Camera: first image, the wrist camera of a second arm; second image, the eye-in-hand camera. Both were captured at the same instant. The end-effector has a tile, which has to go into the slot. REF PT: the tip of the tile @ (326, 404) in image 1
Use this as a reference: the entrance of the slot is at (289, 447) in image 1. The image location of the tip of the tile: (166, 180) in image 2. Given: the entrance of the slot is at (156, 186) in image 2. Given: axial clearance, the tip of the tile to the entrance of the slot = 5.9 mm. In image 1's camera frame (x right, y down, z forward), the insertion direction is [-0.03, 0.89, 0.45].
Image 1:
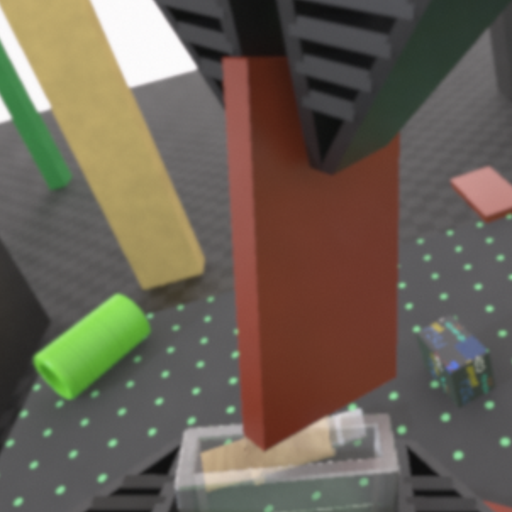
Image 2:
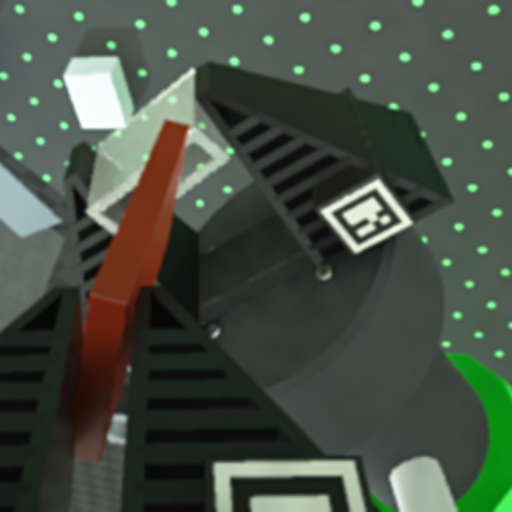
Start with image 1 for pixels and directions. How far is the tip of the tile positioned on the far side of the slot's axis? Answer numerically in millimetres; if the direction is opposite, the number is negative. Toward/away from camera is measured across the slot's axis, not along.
3
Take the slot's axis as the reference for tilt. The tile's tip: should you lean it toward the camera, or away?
away
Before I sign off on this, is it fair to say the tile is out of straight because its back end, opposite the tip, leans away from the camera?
Yes
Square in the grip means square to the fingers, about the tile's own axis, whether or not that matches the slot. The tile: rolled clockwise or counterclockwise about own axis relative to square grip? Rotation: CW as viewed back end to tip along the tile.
clockwise
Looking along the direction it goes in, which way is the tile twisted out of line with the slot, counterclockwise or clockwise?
It's twisted 37.8° counterclockwise out of line.
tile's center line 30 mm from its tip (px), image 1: (323, 235)
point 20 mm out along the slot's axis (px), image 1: (285, 355)
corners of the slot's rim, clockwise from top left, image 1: (199, 438), (375, 425), (381, 456), (194, 472)
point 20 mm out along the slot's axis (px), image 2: (153, 251)
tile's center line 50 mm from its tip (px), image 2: (107, 345)
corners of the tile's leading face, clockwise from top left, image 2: (164, 118), (190, 124), (167, 240), (143, 234)
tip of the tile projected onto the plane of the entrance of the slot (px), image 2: (167, 163)
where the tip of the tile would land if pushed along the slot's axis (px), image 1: (326, 429)
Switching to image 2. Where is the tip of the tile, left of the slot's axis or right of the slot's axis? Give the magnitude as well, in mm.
right, 2 mm
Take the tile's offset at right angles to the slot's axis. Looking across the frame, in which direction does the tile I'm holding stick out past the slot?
To the right.
